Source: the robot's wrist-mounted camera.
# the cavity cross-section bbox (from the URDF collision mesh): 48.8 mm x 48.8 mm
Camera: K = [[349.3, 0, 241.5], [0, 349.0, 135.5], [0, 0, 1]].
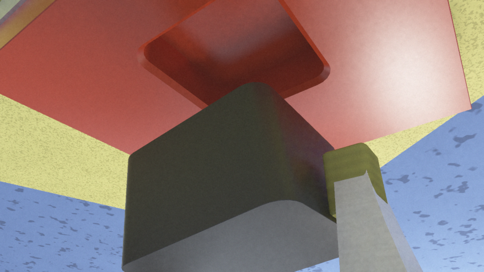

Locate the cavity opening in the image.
[237, 66]

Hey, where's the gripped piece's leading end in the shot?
[237, 157]

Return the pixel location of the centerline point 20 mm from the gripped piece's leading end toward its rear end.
[247, 219]

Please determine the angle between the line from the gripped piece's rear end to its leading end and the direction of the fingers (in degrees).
10

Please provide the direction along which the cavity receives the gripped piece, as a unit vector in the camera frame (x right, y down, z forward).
[-0.03, -0.85, 0.52]

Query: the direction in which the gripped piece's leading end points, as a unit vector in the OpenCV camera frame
[-0.14, -0.80, 0.59]

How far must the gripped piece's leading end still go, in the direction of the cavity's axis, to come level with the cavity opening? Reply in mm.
34.9 mm

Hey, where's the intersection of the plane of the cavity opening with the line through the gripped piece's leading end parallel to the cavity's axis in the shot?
[234, 69]

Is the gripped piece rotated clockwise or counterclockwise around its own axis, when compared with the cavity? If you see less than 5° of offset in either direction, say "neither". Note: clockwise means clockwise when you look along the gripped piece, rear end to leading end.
neither

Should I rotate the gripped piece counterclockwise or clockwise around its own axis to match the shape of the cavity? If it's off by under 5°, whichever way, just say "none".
none

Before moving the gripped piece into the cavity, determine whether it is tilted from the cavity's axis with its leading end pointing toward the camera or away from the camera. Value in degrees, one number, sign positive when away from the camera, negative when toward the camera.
5

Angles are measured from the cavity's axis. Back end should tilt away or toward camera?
away

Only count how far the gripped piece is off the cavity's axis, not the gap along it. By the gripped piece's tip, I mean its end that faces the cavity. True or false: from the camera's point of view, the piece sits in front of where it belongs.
False

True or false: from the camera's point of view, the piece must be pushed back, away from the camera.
False

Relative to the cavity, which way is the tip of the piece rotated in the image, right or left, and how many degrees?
Left, 6 degrees

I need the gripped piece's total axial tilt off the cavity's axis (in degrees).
8
